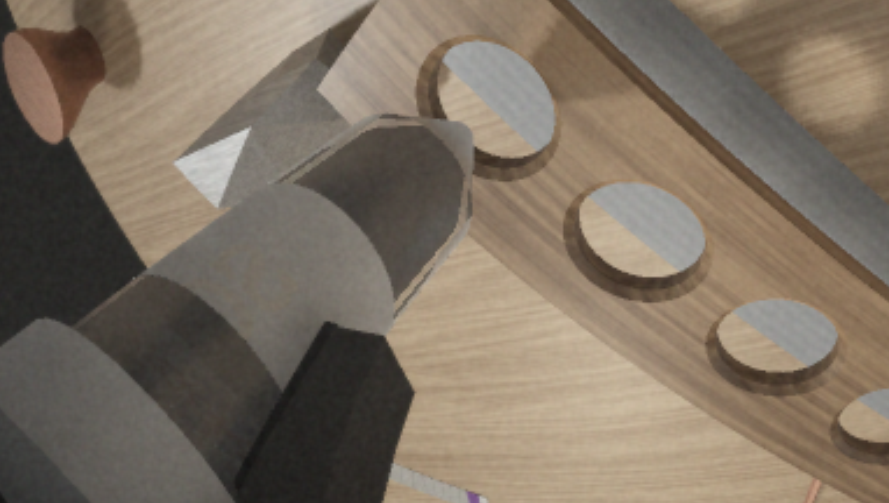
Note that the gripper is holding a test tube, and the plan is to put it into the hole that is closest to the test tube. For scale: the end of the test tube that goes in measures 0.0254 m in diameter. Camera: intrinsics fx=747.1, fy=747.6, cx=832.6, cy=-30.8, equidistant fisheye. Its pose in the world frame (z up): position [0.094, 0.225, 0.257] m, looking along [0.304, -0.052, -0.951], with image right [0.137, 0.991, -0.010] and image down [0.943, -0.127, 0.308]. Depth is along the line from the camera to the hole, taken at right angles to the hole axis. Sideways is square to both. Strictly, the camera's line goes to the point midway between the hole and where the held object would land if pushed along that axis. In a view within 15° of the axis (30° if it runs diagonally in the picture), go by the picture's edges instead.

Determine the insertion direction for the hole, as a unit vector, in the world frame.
[0.04, -0.06, -1.00]
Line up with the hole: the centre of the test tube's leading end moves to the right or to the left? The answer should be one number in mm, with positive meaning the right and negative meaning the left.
1
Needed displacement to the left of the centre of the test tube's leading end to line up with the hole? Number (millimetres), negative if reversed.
-1
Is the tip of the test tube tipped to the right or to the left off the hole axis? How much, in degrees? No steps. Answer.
right, 4 degrees
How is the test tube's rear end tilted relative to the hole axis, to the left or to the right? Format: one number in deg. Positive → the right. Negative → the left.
-4
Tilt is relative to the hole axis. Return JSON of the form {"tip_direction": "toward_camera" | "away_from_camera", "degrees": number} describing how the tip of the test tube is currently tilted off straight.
{"tip_direction": "away_from_camera", "degrees": 4}
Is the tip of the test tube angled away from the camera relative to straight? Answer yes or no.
yes
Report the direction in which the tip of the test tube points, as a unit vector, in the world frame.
[0.14, -0.07, -0.99]
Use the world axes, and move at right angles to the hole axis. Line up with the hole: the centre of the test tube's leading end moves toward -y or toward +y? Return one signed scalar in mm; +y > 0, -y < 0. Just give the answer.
1
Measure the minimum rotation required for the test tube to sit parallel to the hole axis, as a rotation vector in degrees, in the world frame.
[1, 6, 0]
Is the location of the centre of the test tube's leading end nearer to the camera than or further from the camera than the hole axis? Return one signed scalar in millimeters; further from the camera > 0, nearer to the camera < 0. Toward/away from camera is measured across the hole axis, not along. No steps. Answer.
1
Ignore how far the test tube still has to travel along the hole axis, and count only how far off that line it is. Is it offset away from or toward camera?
Away
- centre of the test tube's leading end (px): (459, 137)
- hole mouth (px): (486, 111)
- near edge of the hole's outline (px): (524, 66)
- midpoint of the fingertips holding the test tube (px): (259, 328)
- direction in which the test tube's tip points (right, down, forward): [-0.04, -0.16, 0.99]
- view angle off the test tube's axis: 34 degrees
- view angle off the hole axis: 35 degrees
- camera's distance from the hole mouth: 15.3 cm
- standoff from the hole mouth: 11 mm
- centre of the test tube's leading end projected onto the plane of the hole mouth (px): (480, 112)
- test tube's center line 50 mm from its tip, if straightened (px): (324, 303)
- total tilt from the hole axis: 6 degrees
